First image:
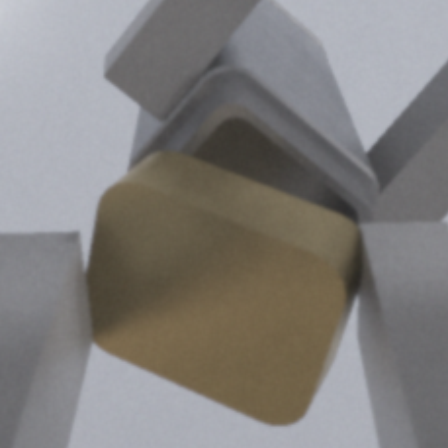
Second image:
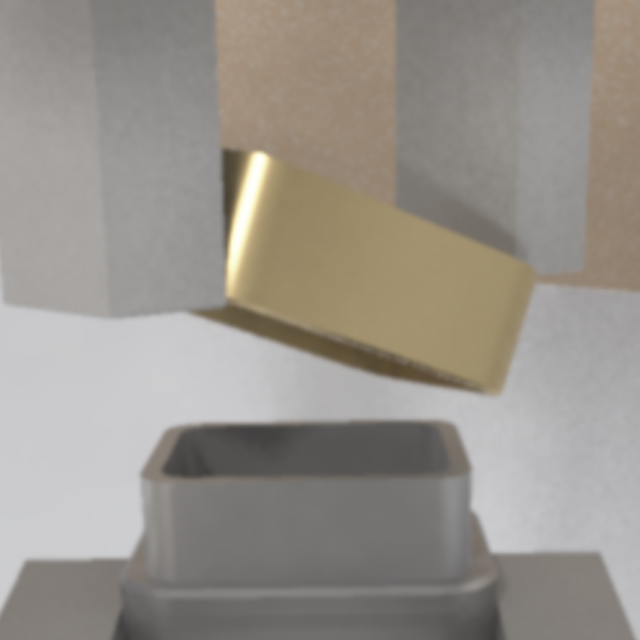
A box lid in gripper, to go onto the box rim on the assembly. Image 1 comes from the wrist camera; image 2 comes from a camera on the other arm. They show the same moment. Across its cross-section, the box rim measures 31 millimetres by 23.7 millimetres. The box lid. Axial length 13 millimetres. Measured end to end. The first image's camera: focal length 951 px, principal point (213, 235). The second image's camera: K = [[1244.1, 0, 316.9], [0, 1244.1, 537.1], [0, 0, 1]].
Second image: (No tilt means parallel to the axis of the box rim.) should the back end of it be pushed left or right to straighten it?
left
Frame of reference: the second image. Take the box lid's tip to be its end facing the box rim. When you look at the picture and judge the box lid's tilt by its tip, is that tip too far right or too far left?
The tip is too far left.
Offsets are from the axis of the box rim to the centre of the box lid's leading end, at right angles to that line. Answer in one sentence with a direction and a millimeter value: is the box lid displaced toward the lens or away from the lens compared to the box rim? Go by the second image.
It is displaced 5 mm away from the lens.
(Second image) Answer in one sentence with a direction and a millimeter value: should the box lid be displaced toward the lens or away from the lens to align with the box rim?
It should be displaced 5 mm toward the lens.
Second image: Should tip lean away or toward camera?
away
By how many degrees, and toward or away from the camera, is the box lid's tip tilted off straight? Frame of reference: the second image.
14 degrees, toward the camera.
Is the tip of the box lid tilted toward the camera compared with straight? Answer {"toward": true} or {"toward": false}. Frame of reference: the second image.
{"toward": true}
